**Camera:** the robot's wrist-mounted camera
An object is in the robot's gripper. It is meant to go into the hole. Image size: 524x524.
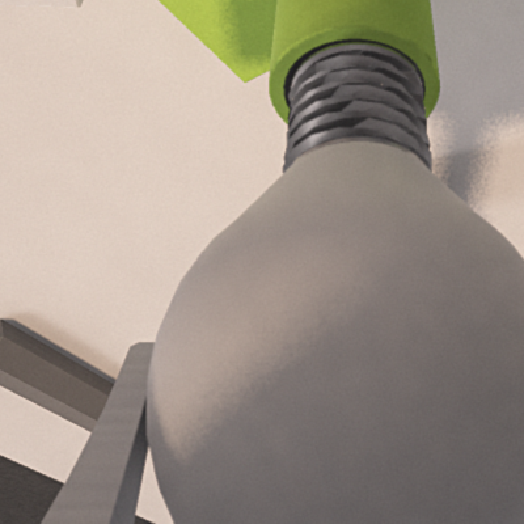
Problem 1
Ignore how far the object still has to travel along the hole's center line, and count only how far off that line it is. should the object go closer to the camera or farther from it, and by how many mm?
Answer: farther from the camera, 1.1 mm
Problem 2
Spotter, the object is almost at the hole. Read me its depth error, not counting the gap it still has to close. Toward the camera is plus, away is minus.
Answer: +1.1 mm
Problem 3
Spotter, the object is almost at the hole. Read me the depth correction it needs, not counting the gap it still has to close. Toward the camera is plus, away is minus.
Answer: -1.1 mm
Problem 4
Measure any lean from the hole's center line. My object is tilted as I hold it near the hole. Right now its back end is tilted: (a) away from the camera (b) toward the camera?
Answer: b
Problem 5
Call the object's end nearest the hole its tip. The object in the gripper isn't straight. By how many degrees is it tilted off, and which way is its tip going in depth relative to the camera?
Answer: 3°, tip away from the camera
